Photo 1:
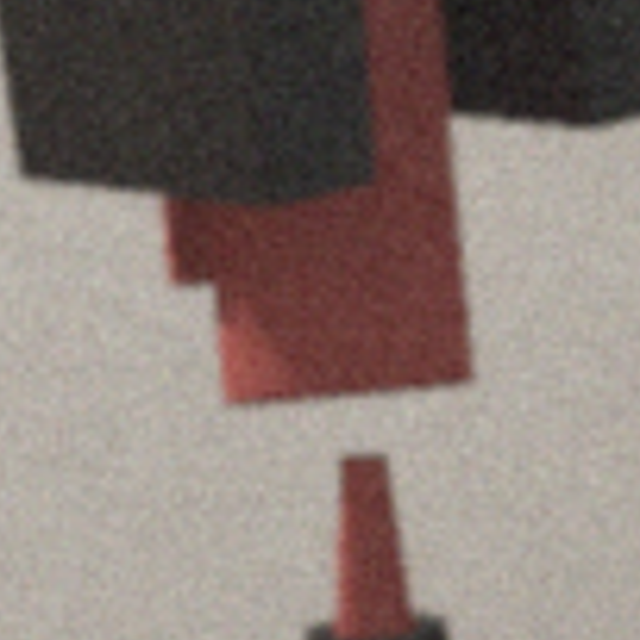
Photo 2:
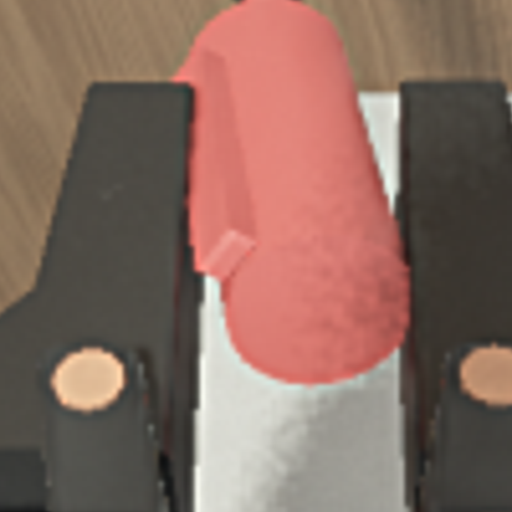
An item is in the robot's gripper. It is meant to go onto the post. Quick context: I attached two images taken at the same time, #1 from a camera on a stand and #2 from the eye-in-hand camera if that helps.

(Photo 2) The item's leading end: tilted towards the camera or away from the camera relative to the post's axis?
Away
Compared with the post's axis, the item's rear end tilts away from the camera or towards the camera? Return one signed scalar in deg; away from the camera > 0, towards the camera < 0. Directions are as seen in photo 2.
-11
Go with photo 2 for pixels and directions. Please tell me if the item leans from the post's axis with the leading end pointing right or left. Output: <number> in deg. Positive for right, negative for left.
-8
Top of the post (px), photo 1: (363, 457)
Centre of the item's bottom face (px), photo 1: (350, 395)
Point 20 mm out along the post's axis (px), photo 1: (336, 103)
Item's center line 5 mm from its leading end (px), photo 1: (341, 306)
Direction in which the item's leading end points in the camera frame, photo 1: [0.10, 1.00, -0.02]
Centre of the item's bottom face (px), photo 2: (266, 66)
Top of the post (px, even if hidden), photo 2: (265, 48)
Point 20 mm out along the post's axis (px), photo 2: (260, 211)
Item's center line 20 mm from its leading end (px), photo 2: (295, 199)
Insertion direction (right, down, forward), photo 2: [-0.06, -0.75, 0.66]
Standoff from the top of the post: 3 mm
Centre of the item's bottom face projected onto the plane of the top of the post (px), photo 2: (267, 41)
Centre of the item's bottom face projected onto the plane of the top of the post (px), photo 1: (354, 455)
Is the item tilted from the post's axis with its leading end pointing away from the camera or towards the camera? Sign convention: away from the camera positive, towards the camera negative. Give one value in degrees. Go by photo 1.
-13
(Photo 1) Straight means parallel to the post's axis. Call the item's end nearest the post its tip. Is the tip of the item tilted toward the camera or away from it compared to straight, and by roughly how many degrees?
Toward the camera, 13°
